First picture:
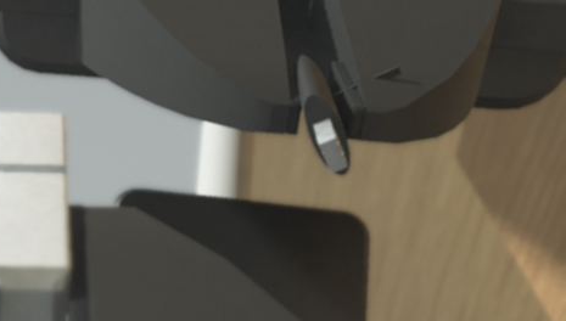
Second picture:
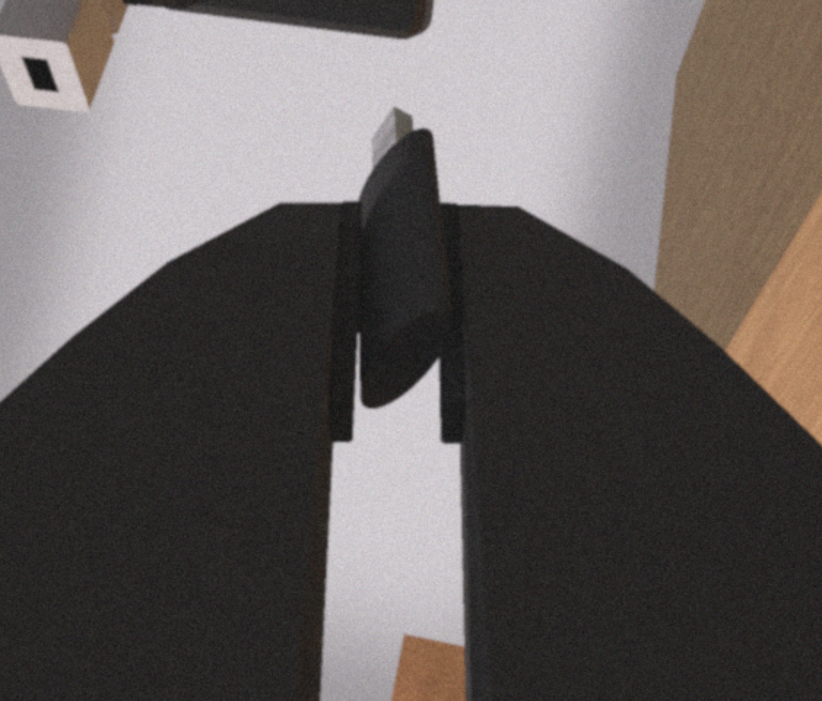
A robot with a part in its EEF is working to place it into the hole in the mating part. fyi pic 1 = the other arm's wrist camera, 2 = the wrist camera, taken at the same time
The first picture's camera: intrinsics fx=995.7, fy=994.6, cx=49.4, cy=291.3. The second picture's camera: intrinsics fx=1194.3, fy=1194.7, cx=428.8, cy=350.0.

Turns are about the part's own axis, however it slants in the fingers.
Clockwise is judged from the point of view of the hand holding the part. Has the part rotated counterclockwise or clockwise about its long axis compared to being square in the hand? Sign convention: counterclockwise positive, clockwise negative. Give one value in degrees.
-31

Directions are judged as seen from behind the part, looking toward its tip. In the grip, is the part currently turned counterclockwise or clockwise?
clockwise

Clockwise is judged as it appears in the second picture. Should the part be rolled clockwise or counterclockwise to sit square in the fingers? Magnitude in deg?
counterclockwise, 31°
